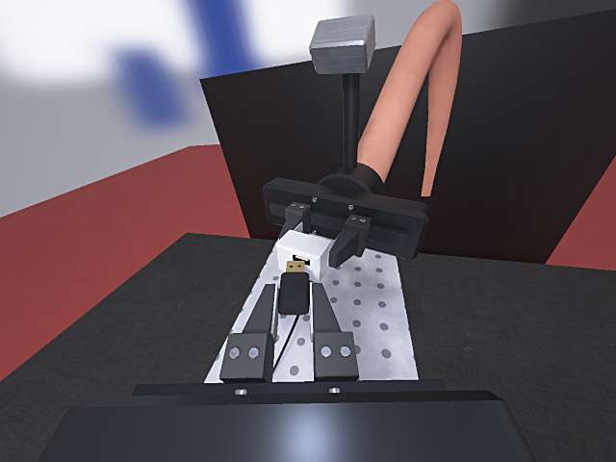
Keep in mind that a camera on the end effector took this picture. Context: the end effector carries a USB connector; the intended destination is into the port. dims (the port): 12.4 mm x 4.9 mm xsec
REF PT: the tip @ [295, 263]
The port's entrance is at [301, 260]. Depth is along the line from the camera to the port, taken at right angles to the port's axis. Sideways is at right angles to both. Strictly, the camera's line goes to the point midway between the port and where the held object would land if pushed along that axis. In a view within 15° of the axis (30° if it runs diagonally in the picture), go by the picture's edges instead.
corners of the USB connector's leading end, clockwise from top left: [286, 260], [304, 260], [304, 265], [287, 265]
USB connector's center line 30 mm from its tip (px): [294, 299]
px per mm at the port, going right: 1.5
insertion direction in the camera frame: [0.44, -0.49, 0.75]
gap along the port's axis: 3 mm
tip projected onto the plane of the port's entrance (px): [297, 260]
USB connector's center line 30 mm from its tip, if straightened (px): [270, 294]
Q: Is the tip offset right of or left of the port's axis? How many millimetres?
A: left, 2 mm
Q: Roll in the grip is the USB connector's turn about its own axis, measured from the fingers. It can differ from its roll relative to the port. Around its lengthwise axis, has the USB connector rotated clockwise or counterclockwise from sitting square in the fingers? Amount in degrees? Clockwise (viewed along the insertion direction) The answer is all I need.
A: 0°
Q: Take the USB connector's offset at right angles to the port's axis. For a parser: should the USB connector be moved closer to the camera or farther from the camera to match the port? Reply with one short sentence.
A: It should be moved closer to the camera.
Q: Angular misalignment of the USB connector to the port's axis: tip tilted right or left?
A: left
